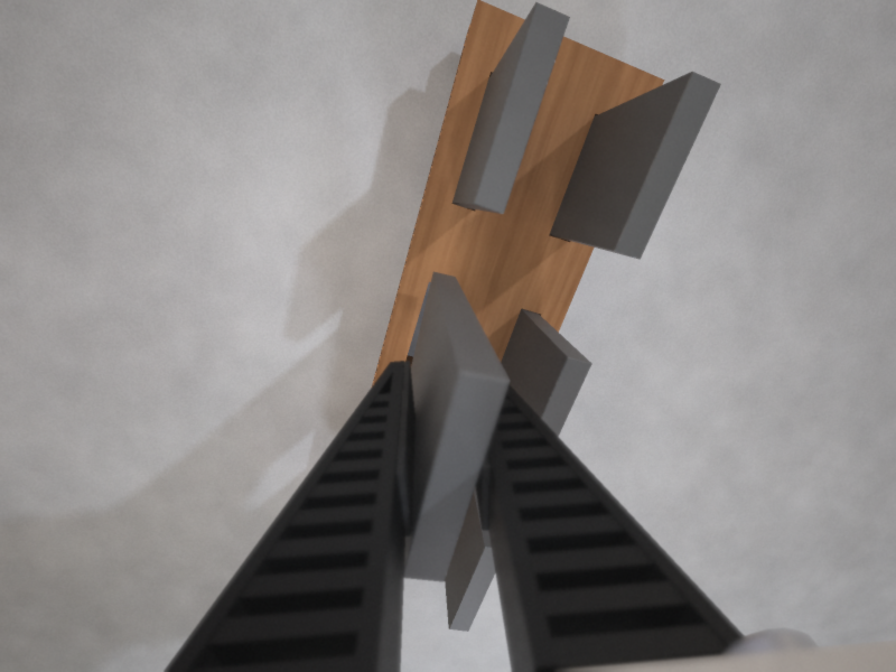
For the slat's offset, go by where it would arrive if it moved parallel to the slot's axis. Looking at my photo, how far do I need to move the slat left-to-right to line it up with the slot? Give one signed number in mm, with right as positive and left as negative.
-2 mm
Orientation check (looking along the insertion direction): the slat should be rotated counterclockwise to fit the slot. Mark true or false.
False
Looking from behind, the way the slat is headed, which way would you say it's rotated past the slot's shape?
Counterclockwise.
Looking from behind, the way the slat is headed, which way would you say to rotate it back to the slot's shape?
Clockwise.
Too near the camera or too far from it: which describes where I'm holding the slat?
Too near the camera.
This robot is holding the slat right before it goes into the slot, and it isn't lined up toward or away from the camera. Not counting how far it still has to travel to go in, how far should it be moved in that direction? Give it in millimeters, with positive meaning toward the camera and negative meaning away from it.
-6 mm
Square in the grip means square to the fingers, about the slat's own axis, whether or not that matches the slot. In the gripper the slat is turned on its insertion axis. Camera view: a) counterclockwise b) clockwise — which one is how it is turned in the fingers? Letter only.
b
